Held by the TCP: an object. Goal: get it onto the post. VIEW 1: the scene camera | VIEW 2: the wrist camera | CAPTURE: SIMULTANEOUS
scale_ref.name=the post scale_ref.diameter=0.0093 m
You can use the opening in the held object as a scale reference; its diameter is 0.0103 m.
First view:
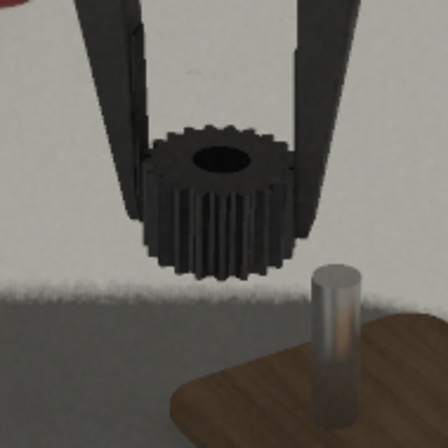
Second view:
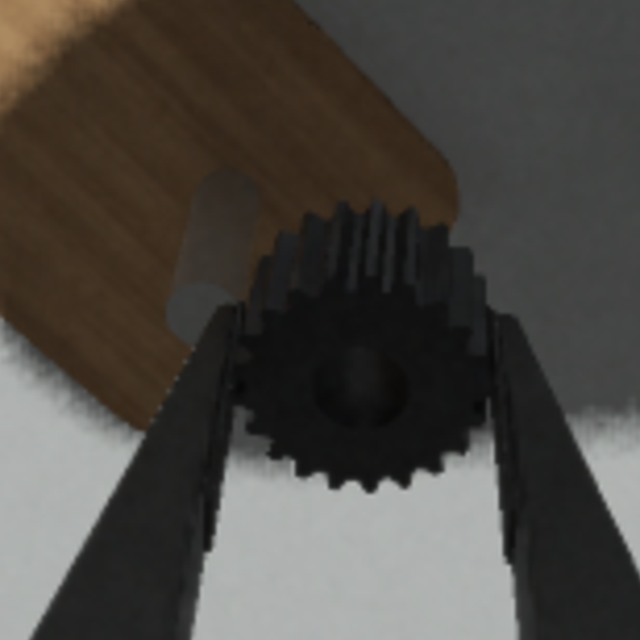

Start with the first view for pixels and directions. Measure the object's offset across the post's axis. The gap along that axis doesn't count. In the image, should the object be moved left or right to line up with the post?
Right

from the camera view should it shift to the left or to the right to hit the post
to the right

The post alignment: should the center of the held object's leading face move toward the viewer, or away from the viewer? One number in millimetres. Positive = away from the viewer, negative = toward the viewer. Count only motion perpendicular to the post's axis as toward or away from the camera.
2.8

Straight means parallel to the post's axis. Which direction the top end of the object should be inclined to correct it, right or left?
It should be inclined to the left.
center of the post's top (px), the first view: [336, 276]
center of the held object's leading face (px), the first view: [219, 242]
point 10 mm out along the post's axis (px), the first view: [337, 229]
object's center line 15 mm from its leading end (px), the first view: [221, 168]
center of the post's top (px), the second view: [203, 315]
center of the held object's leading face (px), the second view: [368, 306]
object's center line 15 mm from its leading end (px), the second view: [361, 379]
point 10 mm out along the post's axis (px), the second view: [193, 360]
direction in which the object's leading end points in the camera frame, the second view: [0.09, -0.52, 0.85]
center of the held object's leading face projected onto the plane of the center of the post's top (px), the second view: [370, 269]
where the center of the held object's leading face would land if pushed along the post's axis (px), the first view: [220, 283]

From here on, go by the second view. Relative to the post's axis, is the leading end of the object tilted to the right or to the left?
right
